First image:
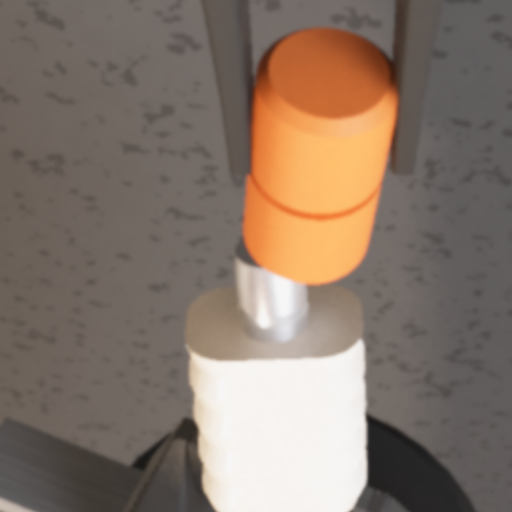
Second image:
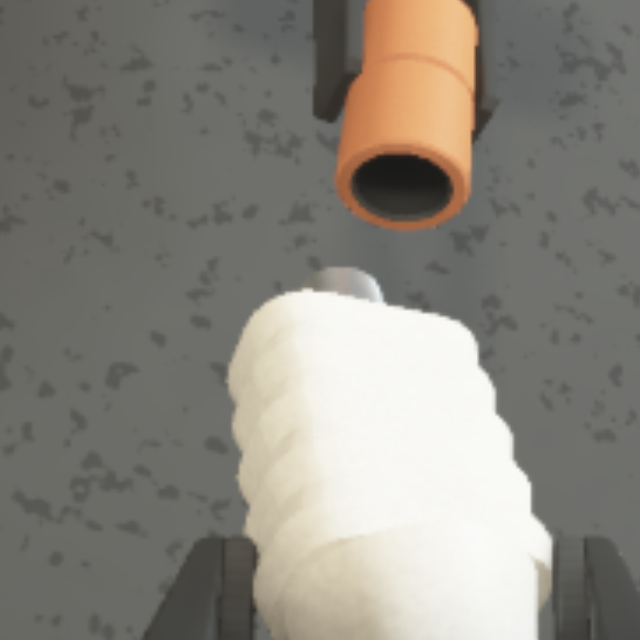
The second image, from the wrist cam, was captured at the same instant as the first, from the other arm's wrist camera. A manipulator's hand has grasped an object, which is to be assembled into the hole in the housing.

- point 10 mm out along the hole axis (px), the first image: [299, 278]
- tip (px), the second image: [337, 300]
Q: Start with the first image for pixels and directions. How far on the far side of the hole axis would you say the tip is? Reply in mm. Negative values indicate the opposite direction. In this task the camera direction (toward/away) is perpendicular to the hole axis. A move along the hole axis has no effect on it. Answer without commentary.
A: 6.1
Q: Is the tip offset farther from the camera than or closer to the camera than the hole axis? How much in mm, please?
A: 6.1 mm farther
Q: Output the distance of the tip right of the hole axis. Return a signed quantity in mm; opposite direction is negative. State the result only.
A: -4.5
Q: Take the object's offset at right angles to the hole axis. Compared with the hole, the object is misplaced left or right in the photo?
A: Left
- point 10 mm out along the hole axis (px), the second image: [394, 256]
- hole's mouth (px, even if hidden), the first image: [306, 233]
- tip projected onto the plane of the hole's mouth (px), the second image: [349, 211]
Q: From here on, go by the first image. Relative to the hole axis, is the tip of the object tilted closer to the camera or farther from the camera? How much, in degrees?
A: 20 degrees farther
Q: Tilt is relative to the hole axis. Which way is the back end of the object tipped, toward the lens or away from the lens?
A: Toward the lens
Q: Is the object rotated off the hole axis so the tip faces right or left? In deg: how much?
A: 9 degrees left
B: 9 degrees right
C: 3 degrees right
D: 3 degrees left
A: A
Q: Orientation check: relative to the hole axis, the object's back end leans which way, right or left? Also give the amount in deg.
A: 9 degrees right
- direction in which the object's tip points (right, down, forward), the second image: [-0.18, -0.39, 0.90]
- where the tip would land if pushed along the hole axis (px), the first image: [275, 189]
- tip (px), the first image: [268, 248]
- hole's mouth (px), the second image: [401, 188]
